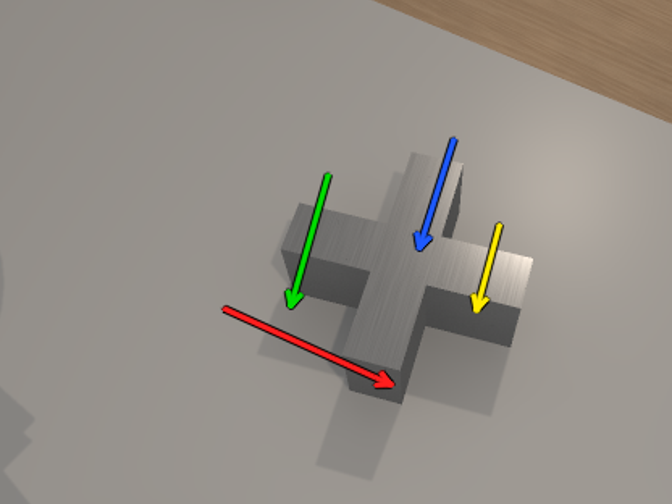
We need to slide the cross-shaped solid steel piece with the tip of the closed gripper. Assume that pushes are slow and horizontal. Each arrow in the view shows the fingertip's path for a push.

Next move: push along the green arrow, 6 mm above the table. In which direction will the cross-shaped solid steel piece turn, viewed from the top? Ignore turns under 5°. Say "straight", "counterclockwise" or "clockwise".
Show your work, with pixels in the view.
The push goes from (328, 175) to (290, 305).
In the view, it goes mostly down.
The center of mass is at (406, 276). Projected to the push's height, it's at (407, 290).
The push's line passes left of the center of mass.
Pushing down, left of the center of mass, turns it counterclockwise.
Answer: counterclockwise
